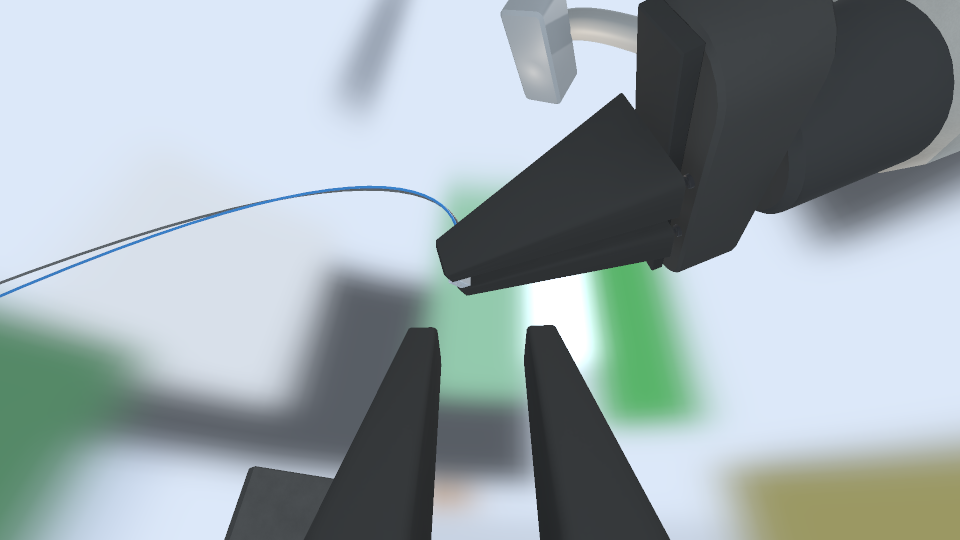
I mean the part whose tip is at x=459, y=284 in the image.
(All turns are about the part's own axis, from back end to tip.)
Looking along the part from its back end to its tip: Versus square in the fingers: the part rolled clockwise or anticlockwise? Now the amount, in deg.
clockwise, 21 degrees
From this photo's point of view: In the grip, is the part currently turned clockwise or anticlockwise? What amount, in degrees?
anticlockwise, 21 degrees
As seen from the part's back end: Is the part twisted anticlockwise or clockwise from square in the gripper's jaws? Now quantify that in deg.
clockwise, 21 degrees
